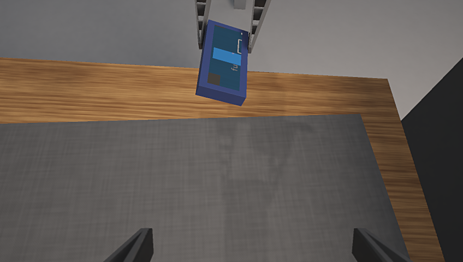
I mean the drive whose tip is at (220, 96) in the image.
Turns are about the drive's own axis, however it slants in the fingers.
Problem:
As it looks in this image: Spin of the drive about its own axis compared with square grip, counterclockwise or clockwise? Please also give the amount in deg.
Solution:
Clockwise, 17 degrees
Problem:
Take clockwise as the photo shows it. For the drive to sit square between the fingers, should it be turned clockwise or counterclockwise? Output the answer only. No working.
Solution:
Counterclockwise
